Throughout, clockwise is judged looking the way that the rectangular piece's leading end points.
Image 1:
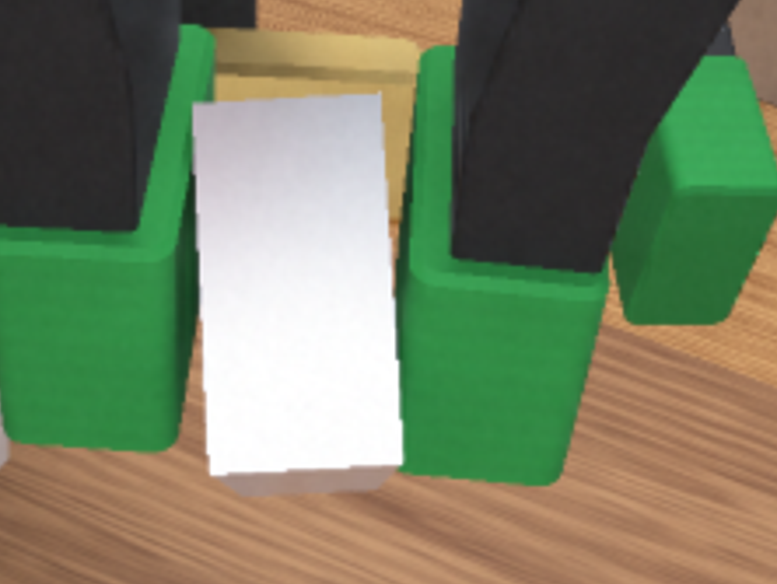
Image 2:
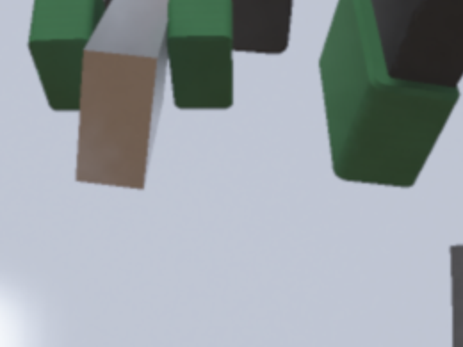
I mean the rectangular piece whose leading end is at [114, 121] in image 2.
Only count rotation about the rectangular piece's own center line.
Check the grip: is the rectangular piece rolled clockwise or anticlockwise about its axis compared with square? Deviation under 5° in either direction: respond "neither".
anticlockwise

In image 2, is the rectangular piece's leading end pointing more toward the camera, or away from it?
toward

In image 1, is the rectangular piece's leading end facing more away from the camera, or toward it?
away
